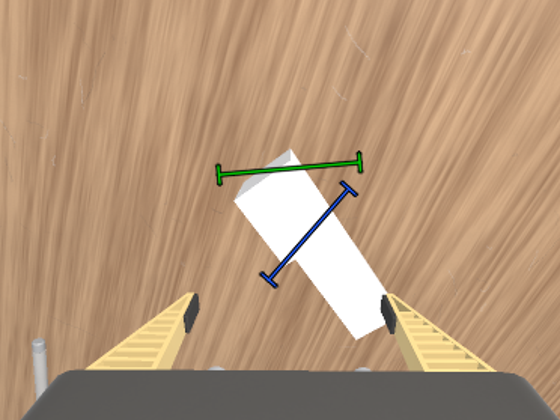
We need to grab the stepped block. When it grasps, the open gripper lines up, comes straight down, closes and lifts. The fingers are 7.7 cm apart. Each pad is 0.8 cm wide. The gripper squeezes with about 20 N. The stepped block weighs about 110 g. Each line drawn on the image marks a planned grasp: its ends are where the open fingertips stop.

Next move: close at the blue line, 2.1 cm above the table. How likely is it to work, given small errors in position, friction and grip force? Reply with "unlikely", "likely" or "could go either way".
unlikely
